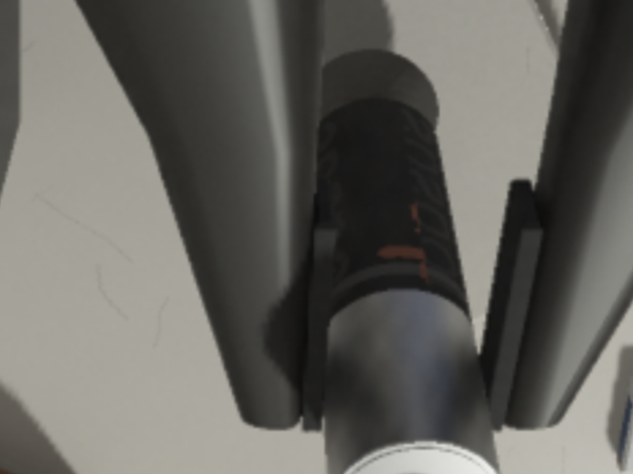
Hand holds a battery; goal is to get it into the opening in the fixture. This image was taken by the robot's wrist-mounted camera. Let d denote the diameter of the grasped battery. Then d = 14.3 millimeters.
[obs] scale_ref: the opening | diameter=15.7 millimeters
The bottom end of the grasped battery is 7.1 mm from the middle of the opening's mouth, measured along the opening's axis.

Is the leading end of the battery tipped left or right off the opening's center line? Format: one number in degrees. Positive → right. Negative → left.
1.4

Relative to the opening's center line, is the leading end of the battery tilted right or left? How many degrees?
Right, 1.4°

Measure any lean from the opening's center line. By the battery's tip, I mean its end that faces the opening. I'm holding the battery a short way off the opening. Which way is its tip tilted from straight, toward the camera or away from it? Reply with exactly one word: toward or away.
toward

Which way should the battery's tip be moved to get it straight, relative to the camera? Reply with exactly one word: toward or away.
away

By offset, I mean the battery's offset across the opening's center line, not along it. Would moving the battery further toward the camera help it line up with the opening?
Yes

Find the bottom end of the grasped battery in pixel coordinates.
(371, 154)

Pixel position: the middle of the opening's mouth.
(366, 118)

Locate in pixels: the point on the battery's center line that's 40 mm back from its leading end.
(405, 418)

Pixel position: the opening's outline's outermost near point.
(355, 50)

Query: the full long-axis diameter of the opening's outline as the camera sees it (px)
145 px

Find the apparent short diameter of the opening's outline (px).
131 px

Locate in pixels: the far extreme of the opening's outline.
(377, 181)

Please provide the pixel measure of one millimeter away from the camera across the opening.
8.5

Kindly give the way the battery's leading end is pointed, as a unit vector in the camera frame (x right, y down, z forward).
[0.00, -0.72, 0.69]

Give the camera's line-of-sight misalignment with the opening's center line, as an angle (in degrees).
25.4°

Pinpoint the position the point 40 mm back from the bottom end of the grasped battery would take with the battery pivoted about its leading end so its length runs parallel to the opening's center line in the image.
(408, 369)

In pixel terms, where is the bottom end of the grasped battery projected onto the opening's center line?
(371, 146)

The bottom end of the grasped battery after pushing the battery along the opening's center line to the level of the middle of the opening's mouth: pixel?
(366, 125)
